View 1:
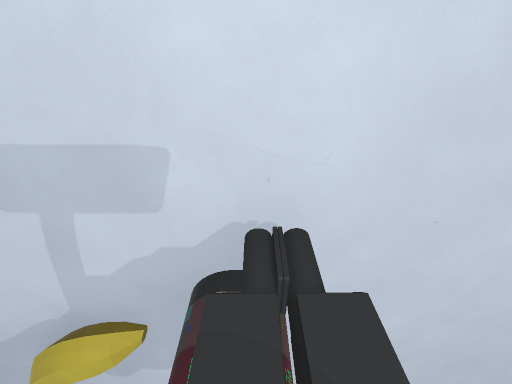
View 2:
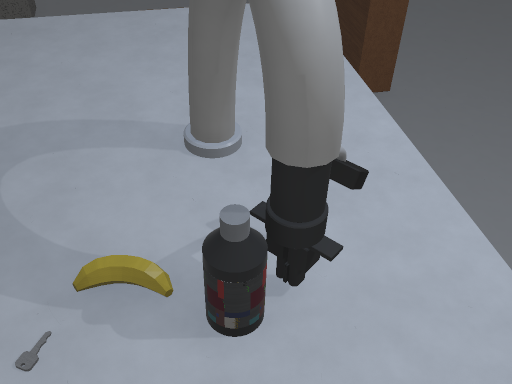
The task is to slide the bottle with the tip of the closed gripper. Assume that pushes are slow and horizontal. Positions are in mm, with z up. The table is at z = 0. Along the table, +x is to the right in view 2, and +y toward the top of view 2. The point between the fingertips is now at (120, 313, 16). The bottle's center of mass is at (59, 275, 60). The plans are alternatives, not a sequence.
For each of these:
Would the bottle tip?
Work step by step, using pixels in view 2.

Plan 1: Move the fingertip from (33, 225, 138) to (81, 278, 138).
Center of mass: (235, 276)
Path: (202, 260) to (258, 218)
The push is 138 mm up, and the edge of the base is 32 mm past the center of mass.
Tipping takes table friction over about 0.2, and most tables have more.
Answer: Yes.

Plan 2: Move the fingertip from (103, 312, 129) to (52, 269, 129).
Center of mass: (235, 276)
Path: (280, 201) to (226, 231)
The push is 129 mm up, and the edge of the base is 32 mm past the center of mass.
Tipping takes table friction over about 0.2, and most tables have more.
Answer: Yes.
